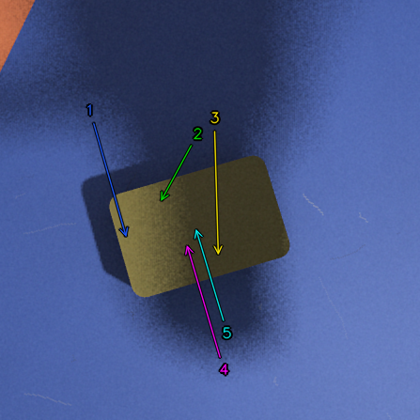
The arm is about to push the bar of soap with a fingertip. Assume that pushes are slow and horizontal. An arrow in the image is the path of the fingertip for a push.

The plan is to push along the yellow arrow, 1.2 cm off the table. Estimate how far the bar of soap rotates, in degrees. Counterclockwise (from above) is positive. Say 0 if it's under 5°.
-51
